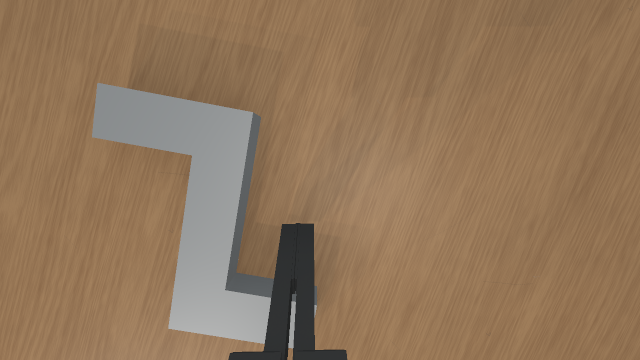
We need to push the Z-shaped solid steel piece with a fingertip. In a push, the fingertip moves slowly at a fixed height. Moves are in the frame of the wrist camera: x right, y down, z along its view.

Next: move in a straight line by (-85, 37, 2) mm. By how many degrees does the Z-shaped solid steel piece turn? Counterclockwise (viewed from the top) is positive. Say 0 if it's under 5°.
-36
